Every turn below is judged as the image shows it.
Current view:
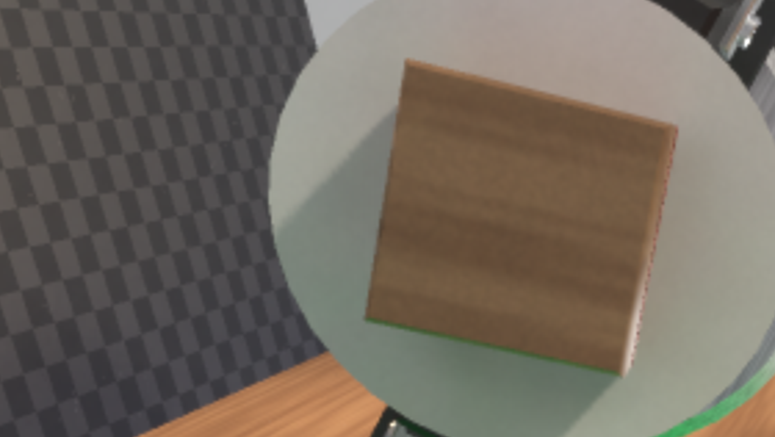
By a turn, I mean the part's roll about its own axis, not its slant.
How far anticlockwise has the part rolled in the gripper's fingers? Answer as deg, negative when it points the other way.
18

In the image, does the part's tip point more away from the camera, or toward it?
toward

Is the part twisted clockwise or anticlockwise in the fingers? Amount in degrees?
anticlockwise, 18°
